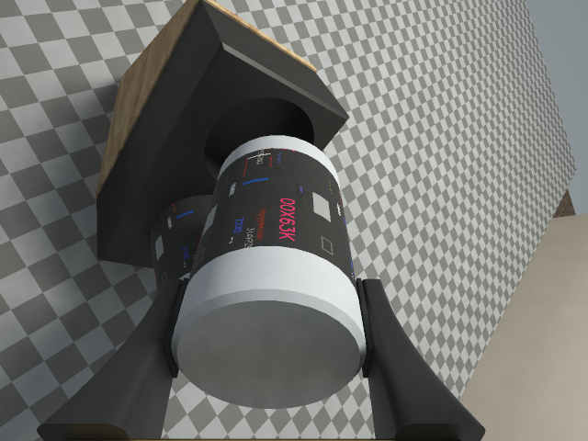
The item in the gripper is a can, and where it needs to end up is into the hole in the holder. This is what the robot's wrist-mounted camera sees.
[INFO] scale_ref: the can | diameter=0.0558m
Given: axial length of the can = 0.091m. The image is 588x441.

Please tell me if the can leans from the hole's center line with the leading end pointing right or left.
Right
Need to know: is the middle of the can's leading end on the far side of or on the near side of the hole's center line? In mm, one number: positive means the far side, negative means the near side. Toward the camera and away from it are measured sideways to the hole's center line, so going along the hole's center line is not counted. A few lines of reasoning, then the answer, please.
Leading end at [278, 189], hole at [261, 149]
Gap along the axis ≈ 28.8 mm
Pushed straight in, it lands at [261, 152]
Its miss has a component of 3.0 px to the far side
Scale that way ≈ 1.56 px/mm
Offset = 3.0 / 1.56 = 1.9 mm
So: 1.9
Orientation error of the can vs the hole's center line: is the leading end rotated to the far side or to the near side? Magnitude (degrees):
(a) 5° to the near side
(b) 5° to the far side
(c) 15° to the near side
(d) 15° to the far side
d
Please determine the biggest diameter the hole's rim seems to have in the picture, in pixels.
113 px
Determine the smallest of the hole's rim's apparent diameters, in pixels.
90 px
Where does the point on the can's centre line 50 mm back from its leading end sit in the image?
[274, 263]
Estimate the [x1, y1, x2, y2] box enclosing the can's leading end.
[222, 137, 334, 232]
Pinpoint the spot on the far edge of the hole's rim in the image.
[278, 186]
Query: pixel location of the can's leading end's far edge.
[294, 230]
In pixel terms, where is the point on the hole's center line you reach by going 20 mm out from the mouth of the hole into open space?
[272, 173]
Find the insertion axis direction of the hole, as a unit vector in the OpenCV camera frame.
[-0.32, -0.70, 0.64]
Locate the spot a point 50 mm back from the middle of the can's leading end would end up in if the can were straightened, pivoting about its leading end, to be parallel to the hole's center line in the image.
[317, 273]
